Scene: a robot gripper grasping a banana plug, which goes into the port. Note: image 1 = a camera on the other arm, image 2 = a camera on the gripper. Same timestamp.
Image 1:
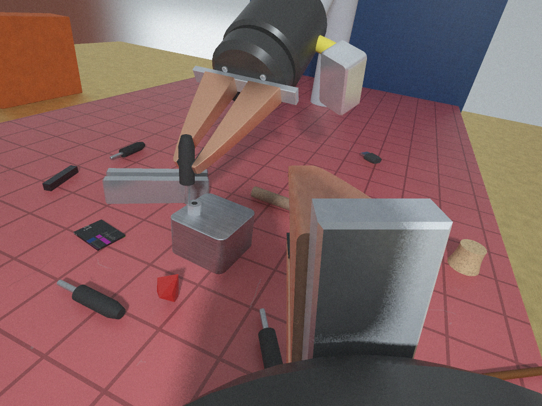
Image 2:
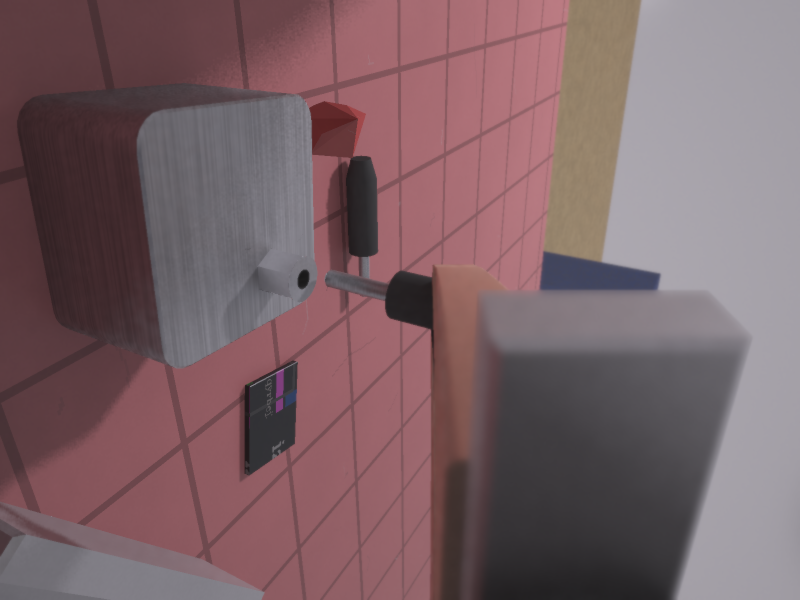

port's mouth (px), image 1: [194, 203]
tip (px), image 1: [187, 203]
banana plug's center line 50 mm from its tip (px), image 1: [186, 139]
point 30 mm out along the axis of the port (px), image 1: [194, 167]
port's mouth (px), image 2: [303, 279]
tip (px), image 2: [328, 277]
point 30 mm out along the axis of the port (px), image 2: [425, 310]
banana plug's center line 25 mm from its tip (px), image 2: [426, 302]
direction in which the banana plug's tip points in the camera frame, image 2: [-0.88, -0.22, 0.43]
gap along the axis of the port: 2.1 mm
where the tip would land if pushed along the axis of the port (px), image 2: [320, 275]
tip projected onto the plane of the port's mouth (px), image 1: [187, 206]

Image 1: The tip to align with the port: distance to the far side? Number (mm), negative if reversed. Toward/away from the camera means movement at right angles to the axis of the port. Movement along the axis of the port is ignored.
4.1

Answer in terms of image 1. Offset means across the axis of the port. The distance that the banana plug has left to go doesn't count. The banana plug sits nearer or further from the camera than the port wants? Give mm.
Nearer, 4.1 mm.
